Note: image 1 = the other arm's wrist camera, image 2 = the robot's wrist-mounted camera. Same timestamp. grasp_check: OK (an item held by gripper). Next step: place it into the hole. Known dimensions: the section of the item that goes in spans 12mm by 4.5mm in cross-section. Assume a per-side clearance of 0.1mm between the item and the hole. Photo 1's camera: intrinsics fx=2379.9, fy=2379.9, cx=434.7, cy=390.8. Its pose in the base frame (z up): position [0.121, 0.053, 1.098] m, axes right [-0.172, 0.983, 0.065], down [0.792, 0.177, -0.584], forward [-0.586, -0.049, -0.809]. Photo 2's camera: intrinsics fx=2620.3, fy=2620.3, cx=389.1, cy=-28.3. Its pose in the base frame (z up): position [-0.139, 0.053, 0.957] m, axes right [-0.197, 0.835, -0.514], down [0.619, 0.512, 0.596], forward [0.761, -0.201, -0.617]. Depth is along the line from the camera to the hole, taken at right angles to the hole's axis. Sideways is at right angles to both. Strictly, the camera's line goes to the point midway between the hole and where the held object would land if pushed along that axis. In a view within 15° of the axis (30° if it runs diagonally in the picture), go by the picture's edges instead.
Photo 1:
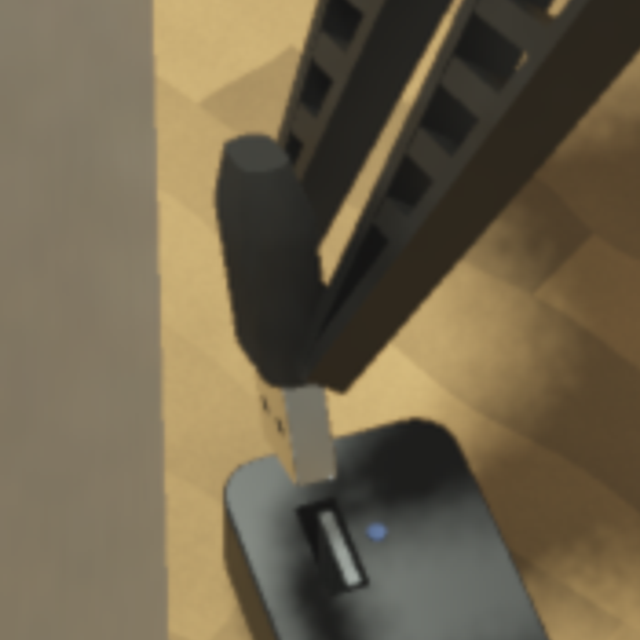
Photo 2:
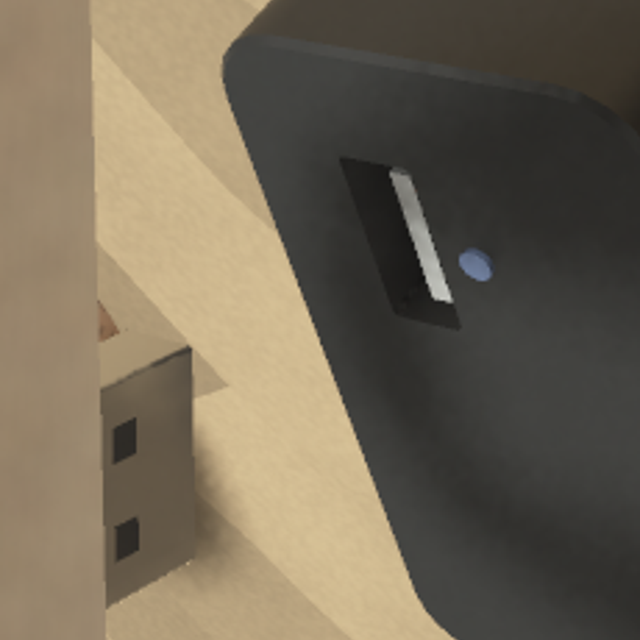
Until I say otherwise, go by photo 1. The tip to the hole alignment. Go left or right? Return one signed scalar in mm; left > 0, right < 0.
-3.8
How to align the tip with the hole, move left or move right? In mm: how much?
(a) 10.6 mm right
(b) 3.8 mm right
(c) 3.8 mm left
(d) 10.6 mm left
b
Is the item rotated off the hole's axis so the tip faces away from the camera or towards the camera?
towards
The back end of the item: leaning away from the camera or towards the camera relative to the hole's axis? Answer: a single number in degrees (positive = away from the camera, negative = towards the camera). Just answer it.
+25.2
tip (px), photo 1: (300, 457)
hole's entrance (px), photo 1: (332, 546)
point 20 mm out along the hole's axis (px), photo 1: (337, 443)
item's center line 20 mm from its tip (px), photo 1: (275, 286)
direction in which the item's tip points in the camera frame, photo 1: [0.10, 0.87, 0.48]
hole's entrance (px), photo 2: (401, 244)
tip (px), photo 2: (163, 443)
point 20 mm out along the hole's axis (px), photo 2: (202, 501)
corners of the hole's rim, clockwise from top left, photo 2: (337, 155), (408, 169), (463, 332), (394, 315)
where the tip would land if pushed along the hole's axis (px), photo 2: (342, 220)
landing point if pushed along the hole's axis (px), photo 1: (297, 548)
